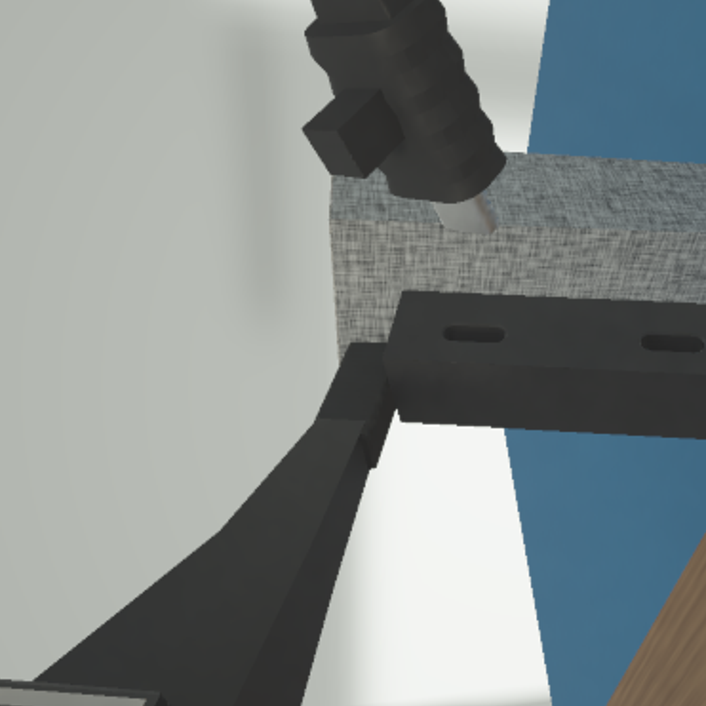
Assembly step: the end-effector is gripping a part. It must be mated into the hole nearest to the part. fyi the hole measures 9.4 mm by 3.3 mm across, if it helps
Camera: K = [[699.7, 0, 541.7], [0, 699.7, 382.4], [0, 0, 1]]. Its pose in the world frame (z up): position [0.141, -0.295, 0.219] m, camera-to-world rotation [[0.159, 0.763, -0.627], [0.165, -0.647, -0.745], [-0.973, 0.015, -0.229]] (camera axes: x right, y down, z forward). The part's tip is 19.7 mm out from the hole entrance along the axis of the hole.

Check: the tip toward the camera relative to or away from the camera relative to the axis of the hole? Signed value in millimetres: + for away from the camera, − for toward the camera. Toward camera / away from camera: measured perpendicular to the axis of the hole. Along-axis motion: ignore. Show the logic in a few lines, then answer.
Tip at [471, 225], hole at [474, 332]
Gap along the axis ≈ 19.7 mm
Pushed straight in, it lands at [483, 329]
Its miss has a component of 1.7 px away from the camera
Scale that way ≈ 4.78 px/mm
Offset = 1.7 / 4.78 = 0.4 mm
So: 0.4
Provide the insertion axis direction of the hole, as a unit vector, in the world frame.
[0.00, -0.98, -0.18]
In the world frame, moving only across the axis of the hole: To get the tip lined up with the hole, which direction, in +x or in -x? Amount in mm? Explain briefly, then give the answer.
Move right ≈ -1.4 mm, along [0.02, 0.18, -0.98]
Move away from the camera ≈ -0.4 mm, along [-1.00, 0.00, -0.02]
x: -1.4 × 0.02 + -0.4 × -1.0 = 0.4 mm
So: +x, 0.4 mm
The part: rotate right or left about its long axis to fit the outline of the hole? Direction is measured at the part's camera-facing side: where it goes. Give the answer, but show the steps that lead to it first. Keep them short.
Across its tip, its midline runs from [465, 231] to [477, 218]
Matched to the hole, that would run from [470, 231] to [473, 218]
So it's rolled about 28° left
So: Right
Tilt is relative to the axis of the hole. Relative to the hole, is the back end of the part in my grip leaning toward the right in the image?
No
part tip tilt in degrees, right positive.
17
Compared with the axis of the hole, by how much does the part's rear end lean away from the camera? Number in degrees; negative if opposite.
3
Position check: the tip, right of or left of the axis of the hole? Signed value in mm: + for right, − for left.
1.4
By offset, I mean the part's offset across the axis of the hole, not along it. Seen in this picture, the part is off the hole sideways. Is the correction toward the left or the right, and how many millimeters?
Toward the left, 1.4 mm
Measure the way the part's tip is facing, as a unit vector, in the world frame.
[0.06, -0.89, -0.46]
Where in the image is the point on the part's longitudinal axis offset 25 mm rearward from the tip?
[379, 38]
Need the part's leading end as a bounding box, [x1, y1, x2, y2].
[445, 215, 498, 234]
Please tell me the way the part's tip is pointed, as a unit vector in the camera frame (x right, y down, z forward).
[0.31, 0.61, 0.73]
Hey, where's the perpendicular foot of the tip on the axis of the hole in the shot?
[461, 227]
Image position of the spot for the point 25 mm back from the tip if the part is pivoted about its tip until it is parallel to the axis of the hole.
[449, 27]
